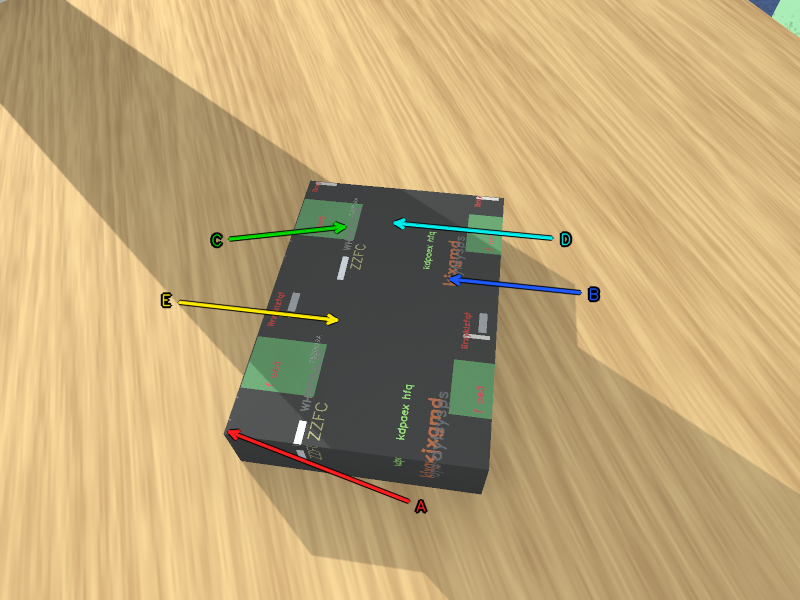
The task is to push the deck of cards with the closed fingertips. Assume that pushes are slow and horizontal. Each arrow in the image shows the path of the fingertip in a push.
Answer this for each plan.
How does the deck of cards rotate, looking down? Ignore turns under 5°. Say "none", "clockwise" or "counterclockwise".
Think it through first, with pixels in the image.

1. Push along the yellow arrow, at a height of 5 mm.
Center of mass: (384, 317)
Path: (179, 302) to (336, 320)
The line of the push goes through the center of mass.
That leaves almost no lever to turn it.
Answer: none
